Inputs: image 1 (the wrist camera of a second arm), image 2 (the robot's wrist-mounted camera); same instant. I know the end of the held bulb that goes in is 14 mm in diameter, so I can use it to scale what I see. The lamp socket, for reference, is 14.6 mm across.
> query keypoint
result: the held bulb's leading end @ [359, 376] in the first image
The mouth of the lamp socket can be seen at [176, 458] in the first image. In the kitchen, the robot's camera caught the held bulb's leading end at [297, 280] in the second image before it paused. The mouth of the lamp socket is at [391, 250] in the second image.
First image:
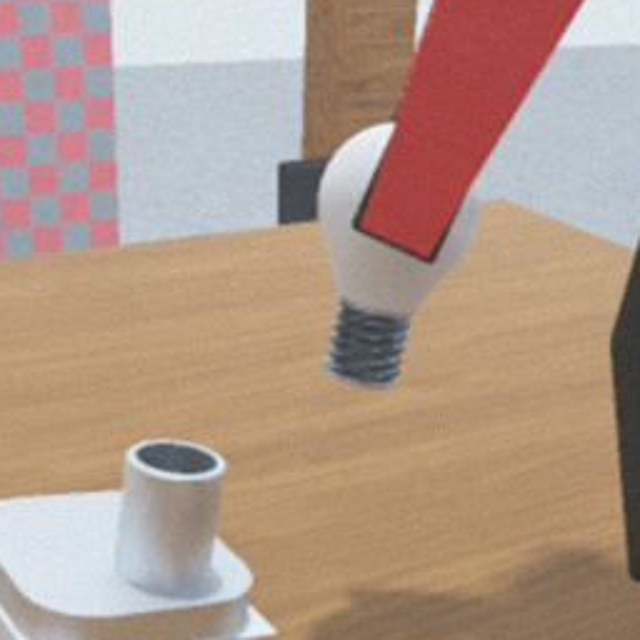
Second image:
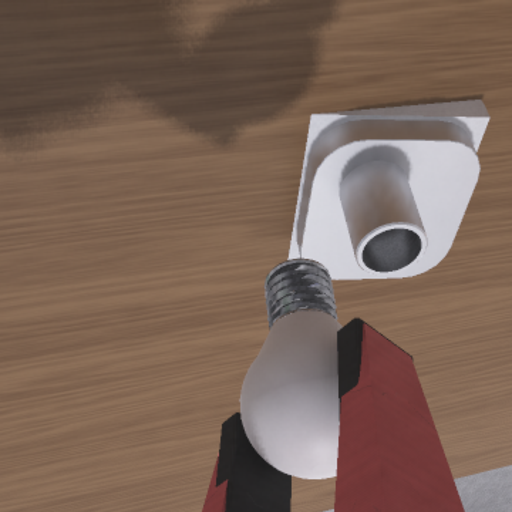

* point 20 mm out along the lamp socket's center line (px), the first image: [191, 350]
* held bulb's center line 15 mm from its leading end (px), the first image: [378, 295]
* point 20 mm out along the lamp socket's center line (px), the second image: [411, 316]
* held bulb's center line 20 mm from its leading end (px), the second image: [308, 358]
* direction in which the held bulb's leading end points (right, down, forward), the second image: [-0.11, -0.85, 0.52]
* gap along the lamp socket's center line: 19.0 mm
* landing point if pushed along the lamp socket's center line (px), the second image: [283, 214]
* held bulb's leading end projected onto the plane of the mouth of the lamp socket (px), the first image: [340, 475]

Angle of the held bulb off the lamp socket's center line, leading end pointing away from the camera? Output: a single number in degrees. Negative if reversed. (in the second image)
1.3

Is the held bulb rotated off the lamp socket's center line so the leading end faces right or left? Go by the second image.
right

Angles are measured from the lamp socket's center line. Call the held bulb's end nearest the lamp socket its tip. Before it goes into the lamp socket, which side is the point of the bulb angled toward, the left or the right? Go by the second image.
It's angled toward the right.

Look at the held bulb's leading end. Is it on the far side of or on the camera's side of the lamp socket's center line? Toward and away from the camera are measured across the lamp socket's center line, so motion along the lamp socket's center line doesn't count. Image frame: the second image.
camera's side

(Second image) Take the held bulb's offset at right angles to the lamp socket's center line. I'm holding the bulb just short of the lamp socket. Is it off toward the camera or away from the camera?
It's off toward the camera.

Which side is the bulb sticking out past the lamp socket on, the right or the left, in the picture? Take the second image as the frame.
left

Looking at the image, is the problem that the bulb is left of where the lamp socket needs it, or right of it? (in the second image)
It's left of it.

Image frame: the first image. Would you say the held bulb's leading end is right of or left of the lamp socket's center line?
right
